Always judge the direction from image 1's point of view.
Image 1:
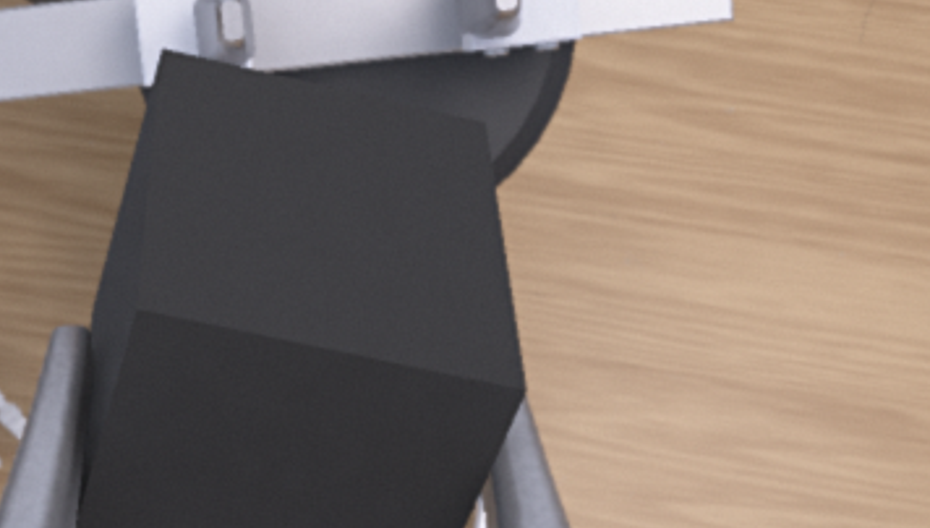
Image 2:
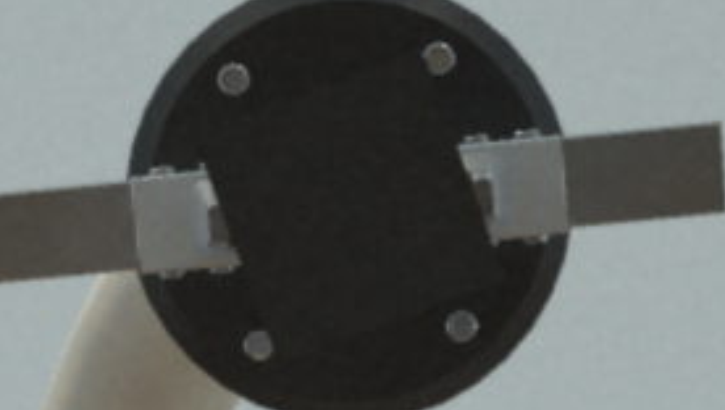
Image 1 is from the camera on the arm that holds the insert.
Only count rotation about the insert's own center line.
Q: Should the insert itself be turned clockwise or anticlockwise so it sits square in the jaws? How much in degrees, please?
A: Anticlockwise, 15°

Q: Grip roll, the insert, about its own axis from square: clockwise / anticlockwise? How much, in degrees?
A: Clockwise, 15°
